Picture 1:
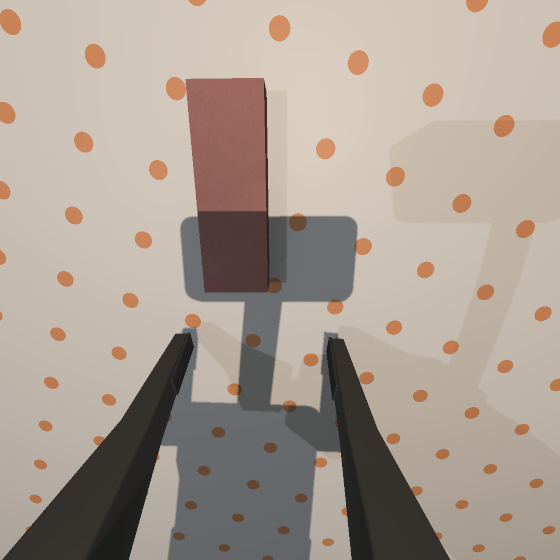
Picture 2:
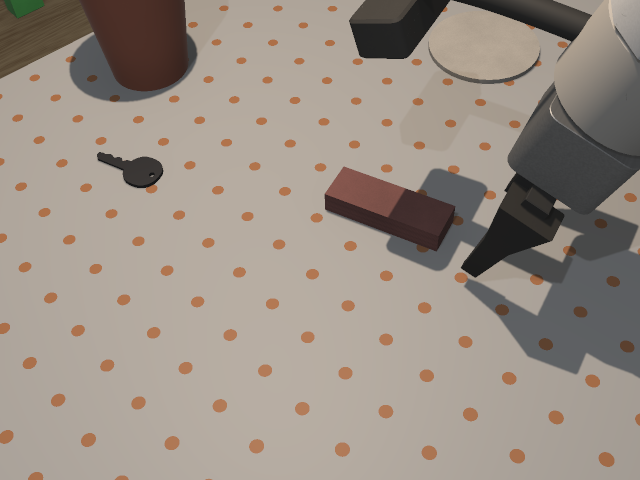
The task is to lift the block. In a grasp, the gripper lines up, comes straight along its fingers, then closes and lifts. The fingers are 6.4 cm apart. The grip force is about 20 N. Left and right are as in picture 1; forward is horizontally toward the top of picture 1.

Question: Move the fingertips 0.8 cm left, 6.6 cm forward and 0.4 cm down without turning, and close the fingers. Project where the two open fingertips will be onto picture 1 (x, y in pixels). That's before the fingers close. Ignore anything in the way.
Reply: [160, 194] and [314, 198]

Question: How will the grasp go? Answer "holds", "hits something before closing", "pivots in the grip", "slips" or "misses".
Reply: holds
